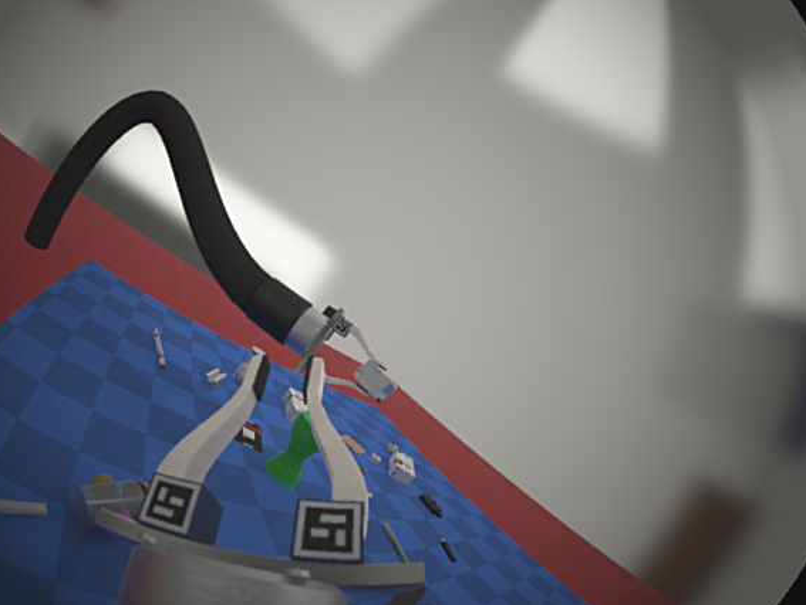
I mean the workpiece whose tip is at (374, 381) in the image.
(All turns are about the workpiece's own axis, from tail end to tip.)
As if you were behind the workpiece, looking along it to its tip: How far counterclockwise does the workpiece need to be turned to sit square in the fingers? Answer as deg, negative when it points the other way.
-13
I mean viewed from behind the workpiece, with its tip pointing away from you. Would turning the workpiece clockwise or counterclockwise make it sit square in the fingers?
clockwise
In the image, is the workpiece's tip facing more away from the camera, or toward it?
toward
